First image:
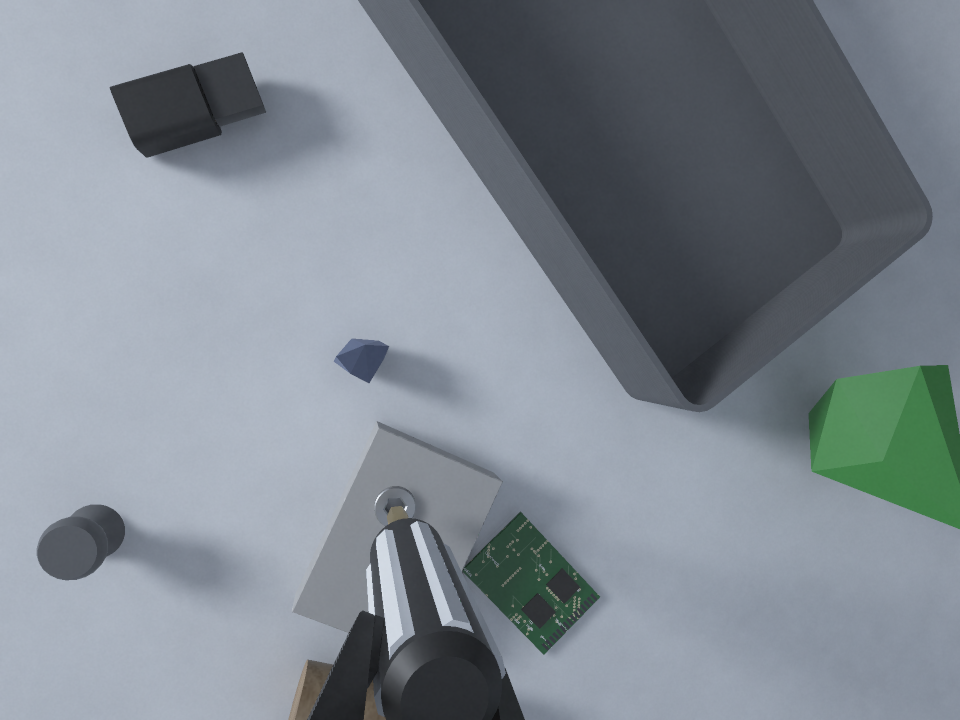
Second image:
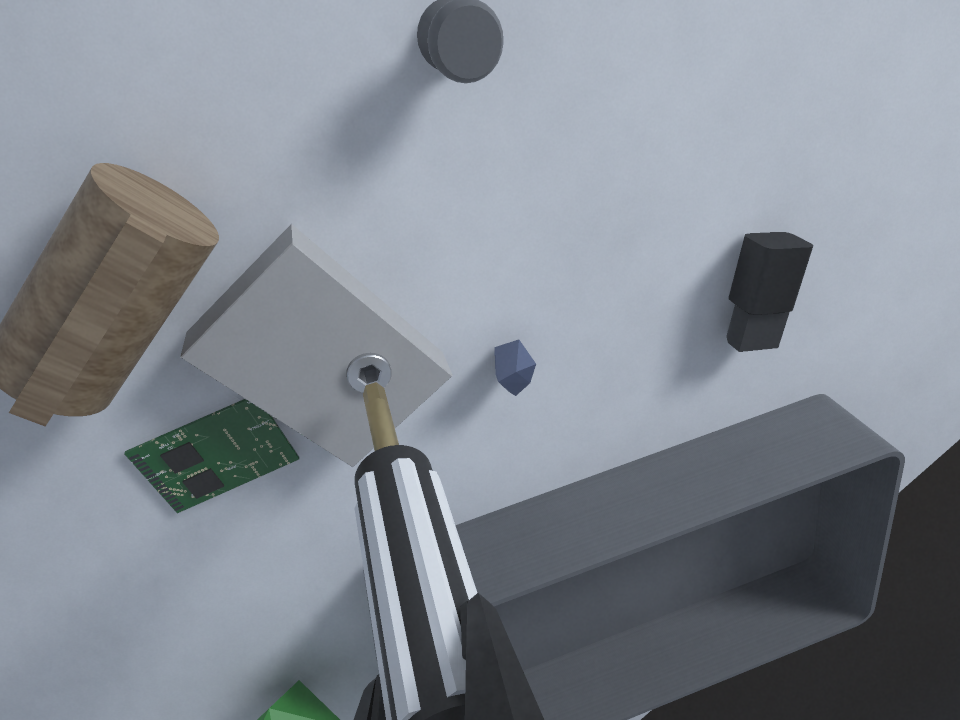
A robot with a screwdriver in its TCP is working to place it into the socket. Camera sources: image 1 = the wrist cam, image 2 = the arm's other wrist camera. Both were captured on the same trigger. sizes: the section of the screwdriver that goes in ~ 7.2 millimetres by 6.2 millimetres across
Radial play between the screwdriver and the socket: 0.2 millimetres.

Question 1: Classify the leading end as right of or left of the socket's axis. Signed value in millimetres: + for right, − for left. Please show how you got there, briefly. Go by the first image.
Leading end at [397, 515], socket at [395, 507]
Gap along the axis ≈ 9.7 mm
Pushed straight in, it lands at [395, 507]
Its miss has a component of 0.1 px left
Scale that way ≈ 2.79 px/mm
Offset = 0.1 / 2.79 = 0.0 mm
Final answer: 0.0

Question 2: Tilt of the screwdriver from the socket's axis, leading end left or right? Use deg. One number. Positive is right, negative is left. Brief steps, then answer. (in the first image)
Leading end at [397, 515]
50 mm back along its center line: [409, 563]
If it were straight, that would be at [409, 563]
The difference has a component of 0.2 px right
At about 3.71 px/mm, that's 0.2 / 3.71 = 0.1 mm
Its rear end leans asin(0.1 / 50) = 0° that way
Final answer: 0
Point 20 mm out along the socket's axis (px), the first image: [399, 523]
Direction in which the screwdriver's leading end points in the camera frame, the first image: [-0.19, -0.03, 0.98]
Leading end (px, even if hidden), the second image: [373, 390]
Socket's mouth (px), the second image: [369, 375]
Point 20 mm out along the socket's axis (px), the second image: [377, 408]
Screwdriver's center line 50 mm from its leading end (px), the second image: [397, 493]
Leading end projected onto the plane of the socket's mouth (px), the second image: [369, 375]
